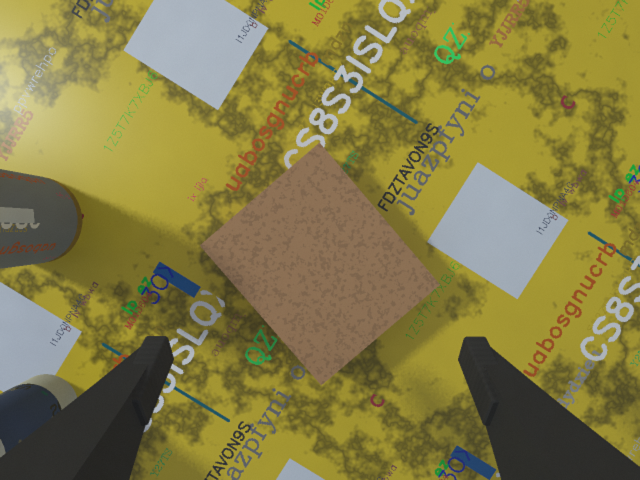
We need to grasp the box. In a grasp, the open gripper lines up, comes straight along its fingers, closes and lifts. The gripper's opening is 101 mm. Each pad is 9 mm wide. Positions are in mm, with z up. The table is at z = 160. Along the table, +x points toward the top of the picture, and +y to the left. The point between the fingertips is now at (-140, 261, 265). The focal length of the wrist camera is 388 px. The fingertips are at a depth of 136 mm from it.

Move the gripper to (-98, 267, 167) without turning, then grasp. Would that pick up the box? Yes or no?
No

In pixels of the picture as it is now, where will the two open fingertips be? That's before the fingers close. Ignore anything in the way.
(222, 226) and (391, 227)

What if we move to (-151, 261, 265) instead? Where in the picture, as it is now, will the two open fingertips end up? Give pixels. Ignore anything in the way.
(172, 377) and (459, 377)

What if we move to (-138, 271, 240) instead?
(169, 324) and (413, 325)

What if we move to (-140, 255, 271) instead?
(181, 353) and (483, 353)

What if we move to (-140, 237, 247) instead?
(250, 333) and (504, 333)
